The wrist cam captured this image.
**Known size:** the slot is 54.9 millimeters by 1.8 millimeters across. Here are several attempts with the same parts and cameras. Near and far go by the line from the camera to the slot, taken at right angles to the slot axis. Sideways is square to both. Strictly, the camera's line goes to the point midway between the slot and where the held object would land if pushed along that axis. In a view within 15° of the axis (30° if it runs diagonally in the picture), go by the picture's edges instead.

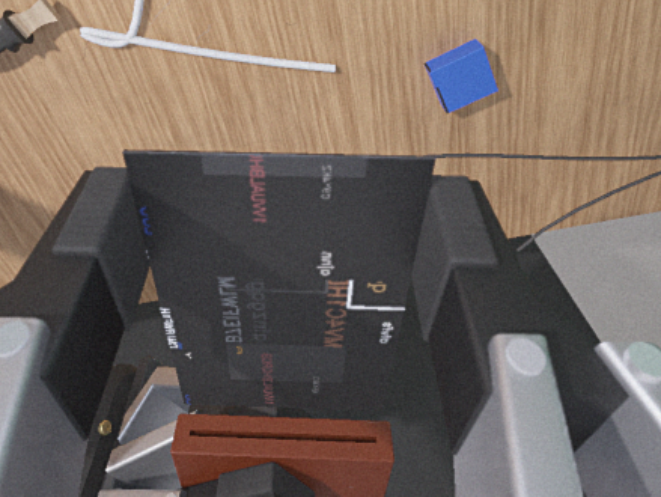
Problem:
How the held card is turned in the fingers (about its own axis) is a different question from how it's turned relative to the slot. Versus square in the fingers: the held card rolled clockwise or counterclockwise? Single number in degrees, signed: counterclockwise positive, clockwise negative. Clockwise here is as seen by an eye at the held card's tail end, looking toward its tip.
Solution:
0.0
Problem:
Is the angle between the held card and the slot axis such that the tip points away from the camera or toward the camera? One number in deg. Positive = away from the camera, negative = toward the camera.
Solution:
0.0

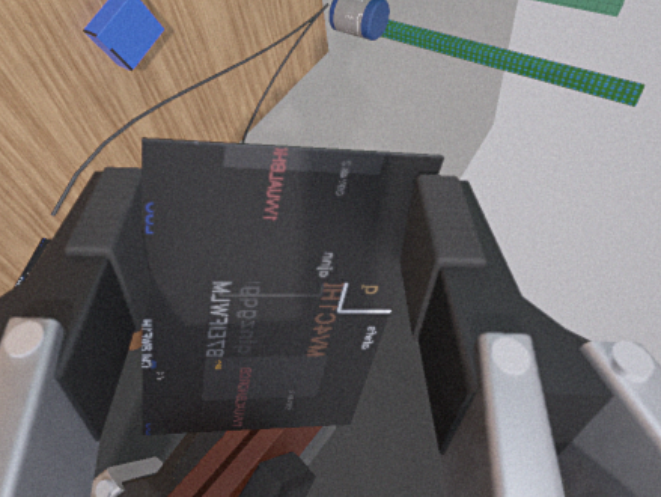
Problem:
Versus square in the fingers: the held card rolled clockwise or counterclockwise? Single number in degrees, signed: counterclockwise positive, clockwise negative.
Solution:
9.5
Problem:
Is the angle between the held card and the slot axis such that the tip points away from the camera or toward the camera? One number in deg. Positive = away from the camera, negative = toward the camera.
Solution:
-7.6

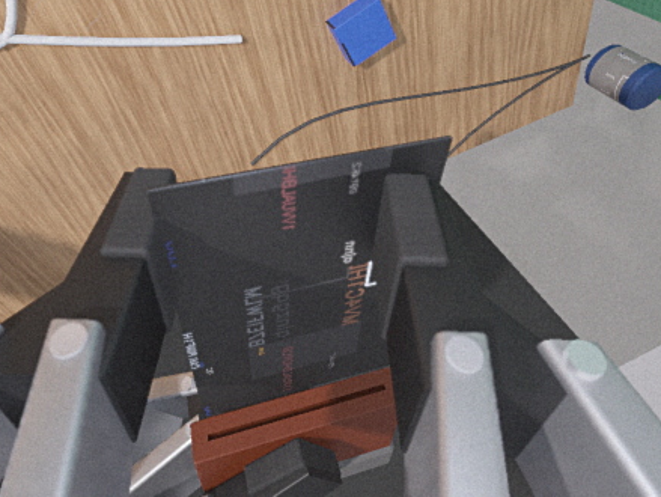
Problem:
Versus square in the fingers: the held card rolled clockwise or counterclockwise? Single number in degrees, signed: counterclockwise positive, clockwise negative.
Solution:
17.1
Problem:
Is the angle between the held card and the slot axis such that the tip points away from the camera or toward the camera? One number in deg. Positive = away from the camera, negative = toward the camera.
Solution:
0.2

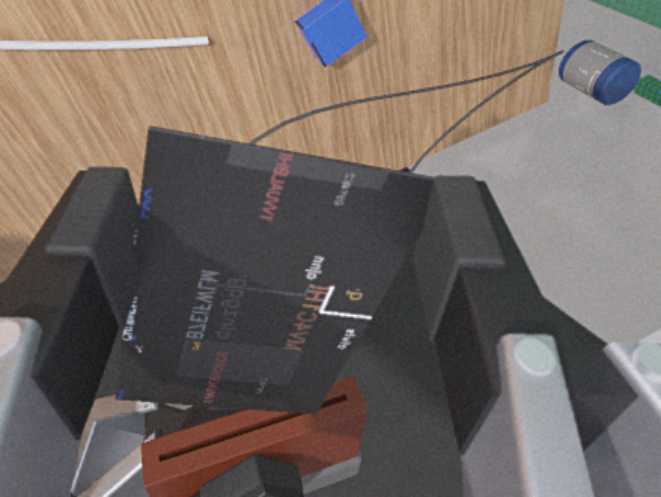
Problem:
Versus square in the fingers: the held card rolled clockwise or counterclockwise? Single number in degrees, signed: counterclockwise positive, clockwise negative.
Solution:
5.5
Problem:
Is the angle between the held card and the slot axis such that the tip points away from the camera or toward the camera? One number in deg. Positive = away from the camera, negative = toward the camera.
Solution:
-0.8

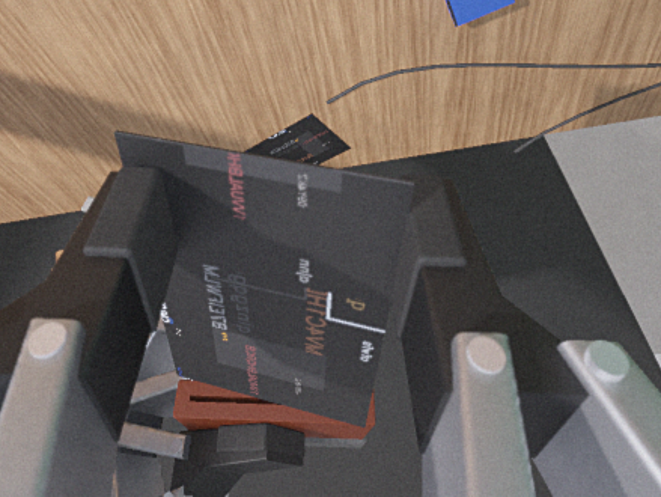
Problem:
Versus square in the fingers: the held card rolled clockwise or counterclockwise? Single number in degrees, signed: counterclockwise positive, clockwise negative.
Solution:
-13.1
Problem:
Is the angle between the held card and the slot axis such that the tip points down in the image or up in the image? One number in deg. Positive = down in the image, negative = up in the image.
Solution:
15.7

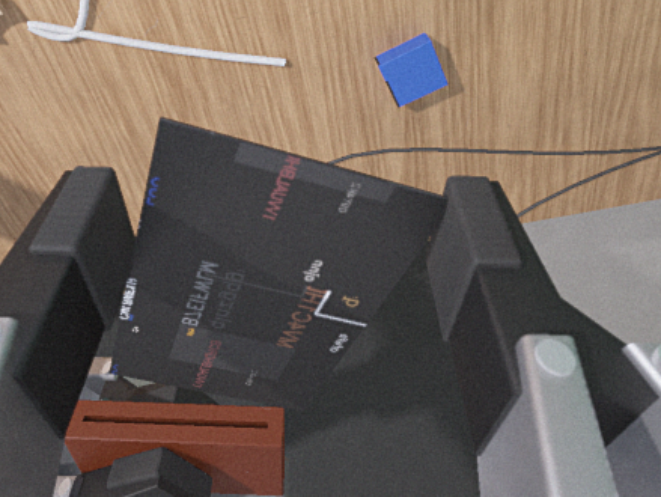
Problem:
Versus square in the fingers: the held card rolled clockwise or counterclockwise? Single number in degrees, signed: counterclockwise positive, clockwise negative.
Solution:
-0.2
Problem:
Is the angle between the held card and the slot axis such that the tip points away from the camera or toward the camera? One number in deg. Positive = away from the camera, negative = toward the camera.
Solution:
8.5

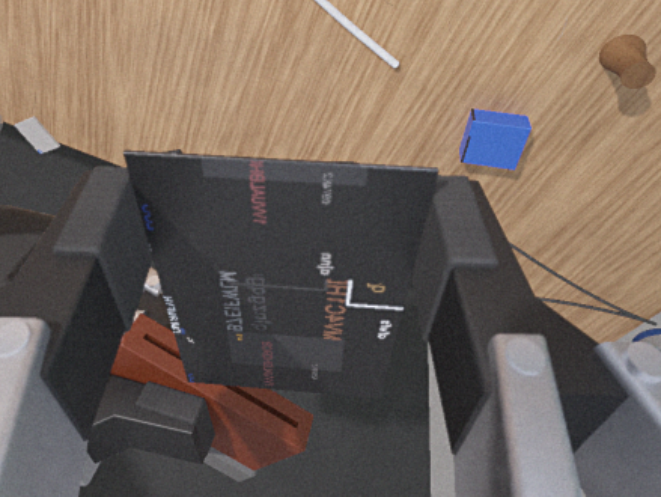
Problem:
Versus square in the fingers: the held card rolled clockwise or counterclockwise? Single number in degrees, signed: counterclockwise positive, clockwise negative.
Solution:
-2.7
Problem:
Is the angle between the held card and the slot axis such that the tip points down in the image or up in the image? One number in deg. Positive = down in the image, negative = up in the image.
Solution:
7.8

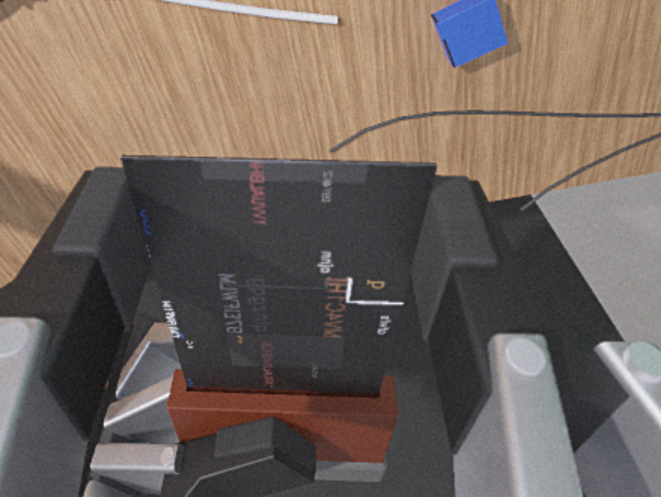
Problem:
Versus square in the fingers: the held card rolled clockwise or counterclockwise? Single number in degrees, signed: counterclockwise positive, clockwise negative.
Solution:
0.0
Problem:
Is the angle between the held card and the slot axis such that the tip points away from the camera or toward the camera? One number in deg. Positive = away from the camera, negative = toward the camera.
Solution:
0.0
